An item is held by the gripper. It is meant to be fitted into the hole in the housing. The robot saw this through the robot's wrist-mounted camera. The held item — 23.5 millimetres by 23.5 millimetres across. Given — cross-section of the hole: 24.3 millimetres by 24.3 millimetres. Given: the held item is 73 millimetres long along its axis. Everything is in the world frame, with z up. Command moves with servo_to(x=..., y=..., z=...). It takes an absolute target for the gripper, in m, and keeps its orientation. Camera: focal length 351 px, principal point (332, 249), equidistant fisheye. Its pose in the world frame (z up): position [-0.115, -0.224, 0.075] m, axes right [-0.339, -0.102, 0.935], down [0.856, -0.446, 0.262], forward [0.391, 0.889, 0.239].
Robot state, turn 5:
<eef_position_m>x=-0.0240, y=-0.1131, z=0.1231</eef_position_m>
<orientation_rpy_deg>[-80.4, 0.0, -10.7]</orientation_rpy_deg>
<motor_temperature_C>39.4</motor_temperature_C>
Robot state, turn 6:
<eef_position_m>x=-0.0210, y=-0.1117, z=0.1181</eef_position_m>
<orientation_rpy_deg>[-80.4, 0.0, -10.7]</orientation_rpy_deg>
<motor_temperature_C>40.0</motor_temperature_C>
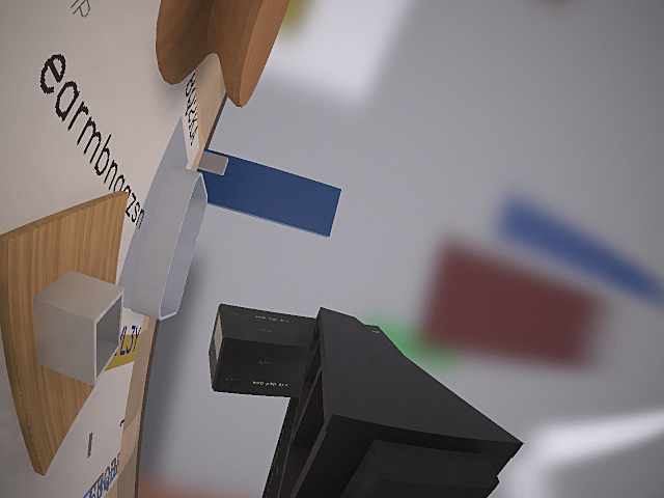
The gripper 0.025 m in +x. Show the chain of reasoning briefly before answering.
Now at x=-0.0210, y=-0.1117, z=0.1181
Move by x=0.0250, y=0.0000, z=0.0000
x: -0.0210 + 0.0250 = 0.0040
y: -0.1117 + 0.0000 = -0.1117
z: 0.1181 + 0.0000 = 0.1181
So: servo_to(x=0.0040, y=-0.1117, z=0.1181)
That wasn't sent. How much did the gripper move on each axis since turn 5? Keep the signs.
x=0.0030, y=0.0014, z=-0.0050
